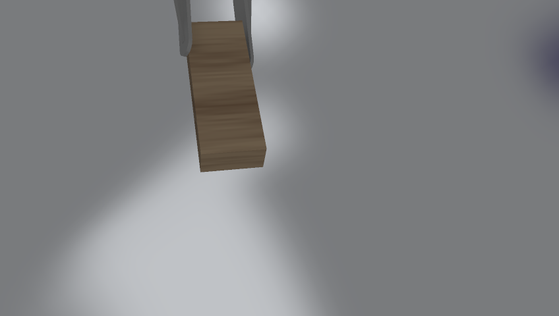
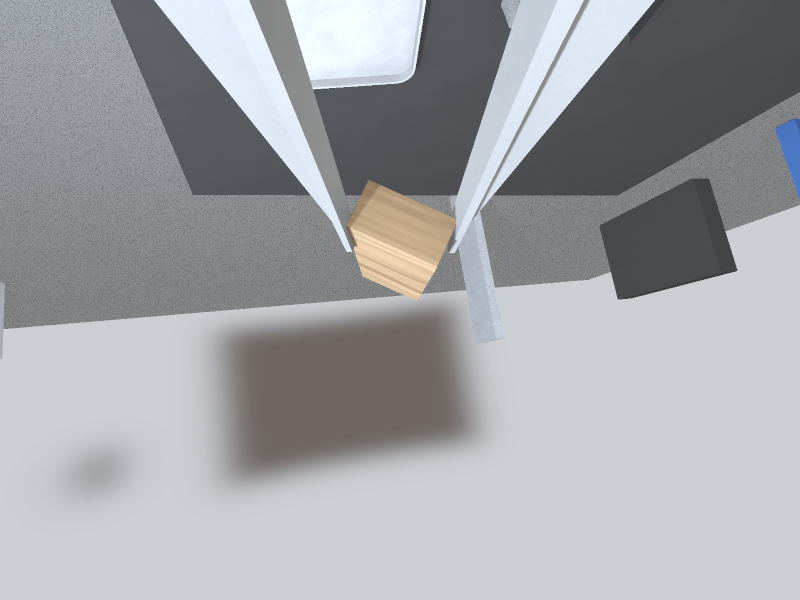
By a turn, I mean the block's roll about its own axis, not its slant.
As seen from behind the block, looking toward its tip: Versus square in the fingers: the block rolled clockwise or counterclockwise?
clockwise

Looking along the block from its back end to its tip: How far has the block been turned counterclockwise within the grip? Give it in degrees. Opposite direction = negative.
-24
